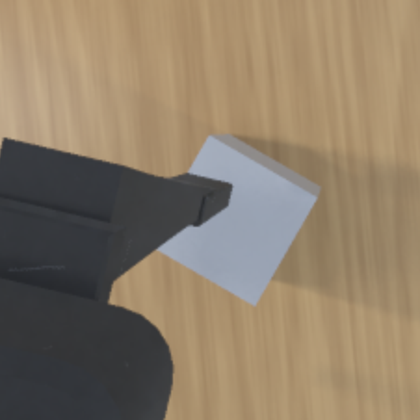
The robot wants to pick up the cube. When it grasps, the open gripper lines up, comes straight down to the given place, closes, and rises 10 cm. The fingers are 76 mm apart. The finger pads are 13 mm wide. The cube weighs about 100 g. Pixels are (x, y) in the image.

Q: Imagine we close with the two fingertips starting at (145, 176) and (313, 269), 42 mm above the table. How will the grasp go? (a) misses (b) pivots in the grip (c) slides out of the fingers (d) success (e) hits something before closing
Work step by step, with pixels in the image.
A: Way in: clear.
The fingers overlap it by 6 mm from their tips.
Width at the pads: 48 mm
Once gripped, the pads press on it head-on.
Weight: about 100 g
Center of mass: (241, 213), 2 mm horizontally from the middle of where it's gripped
The pads can hold that.
Answer: d
